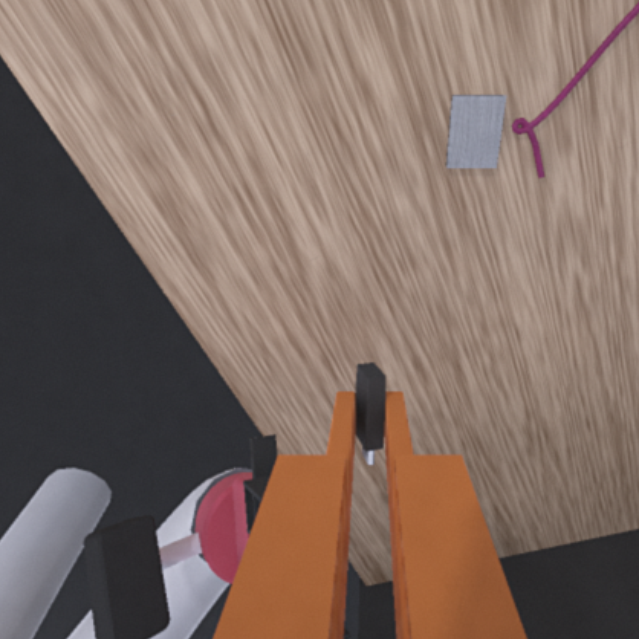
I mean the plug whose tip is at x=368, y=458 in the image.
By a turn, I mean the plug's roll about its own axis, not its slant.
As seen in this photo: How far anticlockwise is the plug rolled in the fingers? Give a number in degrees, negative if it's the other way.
20

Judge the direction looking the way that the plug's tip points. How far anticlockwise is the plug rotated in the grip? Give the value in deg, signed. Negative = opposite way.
20

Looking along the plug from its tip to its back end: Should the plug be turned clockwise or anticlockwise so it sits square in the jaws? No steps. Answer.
Anticlockwise

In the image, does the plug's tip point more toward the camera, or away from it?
Away
